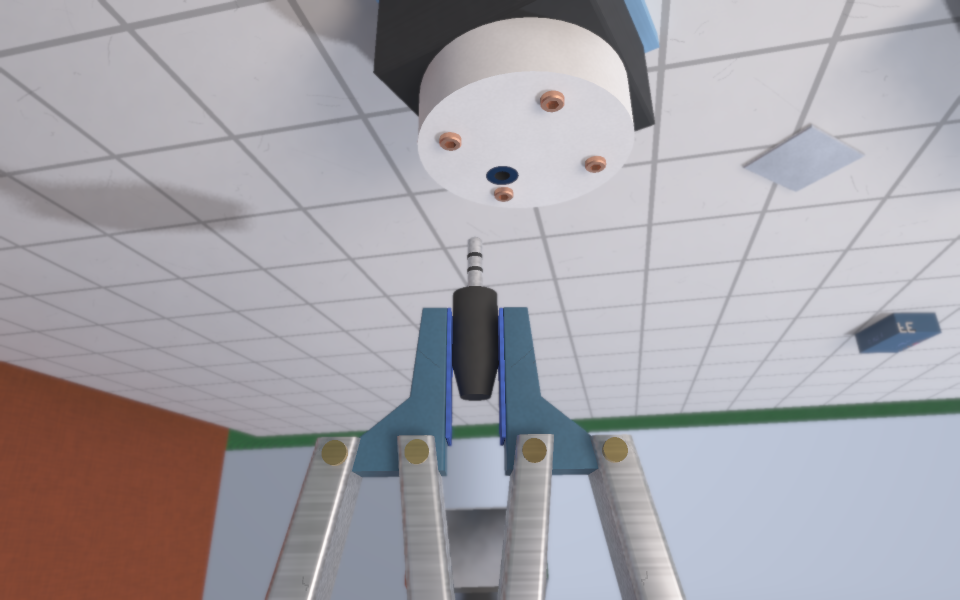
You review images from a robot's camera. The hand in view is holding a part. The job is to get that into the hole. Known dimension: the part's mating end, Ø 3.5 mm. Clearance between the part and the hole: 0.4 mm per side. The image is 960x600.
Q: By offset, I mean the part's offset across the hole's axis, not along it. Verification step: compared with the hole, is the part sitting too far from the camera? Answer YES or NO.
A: NO

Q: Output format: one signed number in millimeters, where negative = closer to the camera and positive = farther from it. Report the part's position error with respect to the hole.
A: -13.5

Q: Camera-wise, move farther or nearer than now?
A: Farther

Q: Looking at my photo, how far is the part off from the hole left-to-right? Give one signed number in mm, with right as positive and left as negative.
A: -7.1 mm
